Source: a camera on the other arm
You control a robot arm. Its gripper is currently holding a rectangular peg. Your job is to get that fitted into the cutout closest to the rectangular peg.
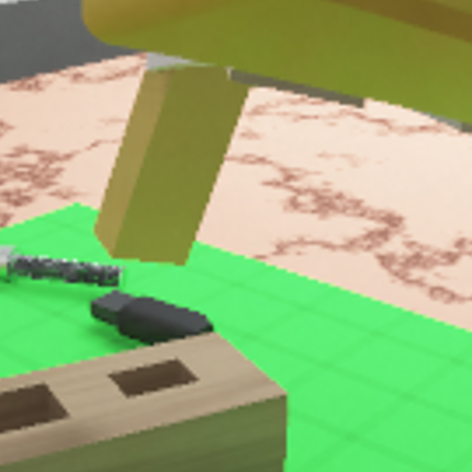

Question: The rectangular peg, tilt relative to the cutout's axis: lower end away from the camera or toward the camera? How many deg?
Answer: 3 degrees away
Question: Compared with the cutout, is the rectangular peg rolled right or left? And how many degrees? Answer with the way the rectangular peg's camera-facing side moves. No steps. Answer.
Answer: 2 degrees left
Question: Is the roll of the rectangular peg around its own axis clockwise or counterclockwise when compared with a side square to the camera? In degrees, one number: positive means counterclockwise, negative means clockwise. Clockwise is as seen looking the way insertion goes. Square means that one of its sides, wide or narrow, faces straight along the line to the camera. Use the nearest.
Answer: 29
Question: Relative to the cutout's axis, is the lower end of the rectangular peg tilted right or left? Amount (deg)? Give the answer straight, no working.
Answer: 18 degrees left
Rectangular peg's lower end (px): (138, 248)
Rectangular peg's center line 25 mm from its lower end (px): (167, 165)
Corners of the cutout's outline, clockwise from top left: (106, 374), (177, 358), (200, 380), (127, 398)
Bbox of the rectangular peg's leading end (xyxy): [92, 231, 185, 265]
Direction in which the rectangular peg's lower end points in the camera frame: [-0.32, 0.84, 0.44]
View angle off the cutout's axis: 62 degrees
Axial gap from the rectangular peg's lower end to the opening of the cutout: 41 mm
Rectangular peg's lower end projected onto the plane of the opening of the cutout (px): (141, 381)
